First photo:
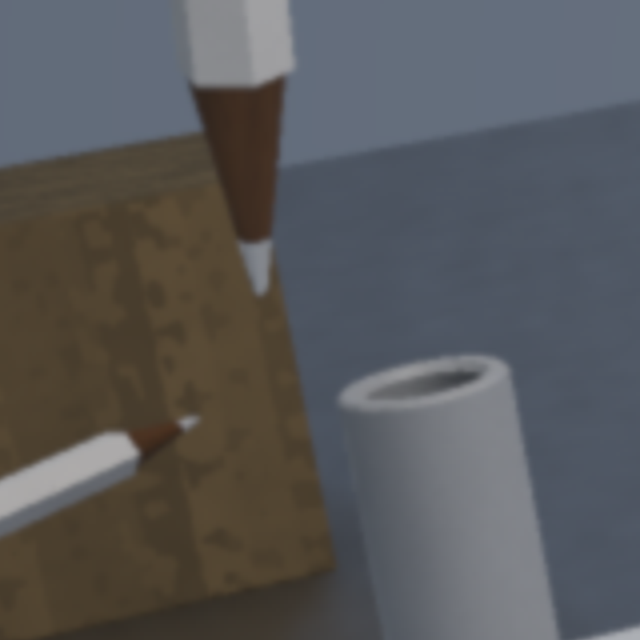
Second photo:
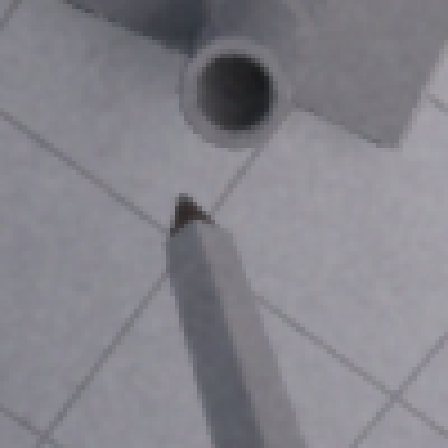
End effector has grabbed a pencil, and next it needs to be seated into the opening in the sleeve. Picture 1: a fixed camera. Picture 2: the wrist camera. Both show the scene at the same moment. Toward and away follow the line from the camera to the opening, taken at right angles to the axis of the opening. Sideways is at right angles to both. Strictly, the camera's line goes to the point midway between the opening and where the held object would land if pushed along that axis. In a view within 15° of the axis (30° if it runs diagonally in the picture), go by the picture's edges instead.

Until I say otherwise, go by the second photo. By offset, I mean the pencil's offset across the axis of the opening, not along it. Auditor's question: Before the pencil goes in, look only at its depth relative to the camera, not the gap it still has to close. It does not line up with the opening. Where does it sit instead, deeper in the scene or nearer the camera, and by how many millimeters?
Deeper in the scene, 12 mm
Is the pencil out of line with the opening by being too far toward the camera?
No
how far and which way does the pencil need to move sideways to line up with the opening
1 mm right
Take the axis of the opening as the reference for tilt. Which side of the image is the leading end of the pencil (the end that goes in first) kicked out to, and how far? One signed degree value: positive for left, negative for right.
13°
